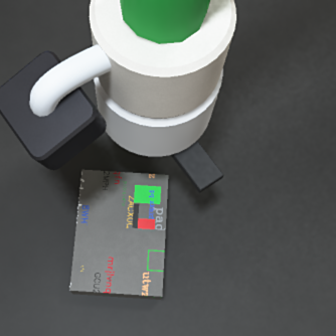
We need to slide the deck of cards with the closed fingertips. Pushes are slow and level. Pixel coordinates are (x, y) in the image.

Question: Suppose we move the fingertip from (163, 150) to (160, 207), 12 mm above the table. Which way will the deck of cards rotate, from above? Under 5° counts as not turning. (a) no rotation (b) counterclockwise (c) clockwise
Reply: c
